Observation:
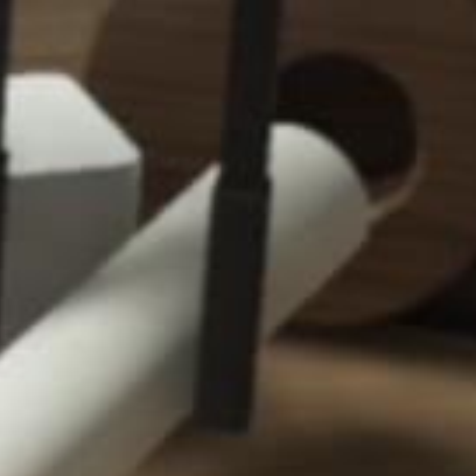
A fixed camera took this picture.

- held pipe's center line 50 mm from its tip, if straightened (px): (236, 296)
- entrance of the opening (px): (335, 139)
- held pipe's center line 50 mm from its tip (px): (160, 325)
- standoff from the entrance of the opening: 30 mm

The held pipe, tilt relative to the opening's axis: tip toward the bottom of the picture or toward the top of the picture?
up
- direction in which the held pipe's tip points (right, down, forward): [0.57, -0.47, 0.67]
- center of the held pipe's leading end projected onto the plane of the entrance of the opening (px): (336, 139)
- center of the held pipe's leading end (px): (301, 194)
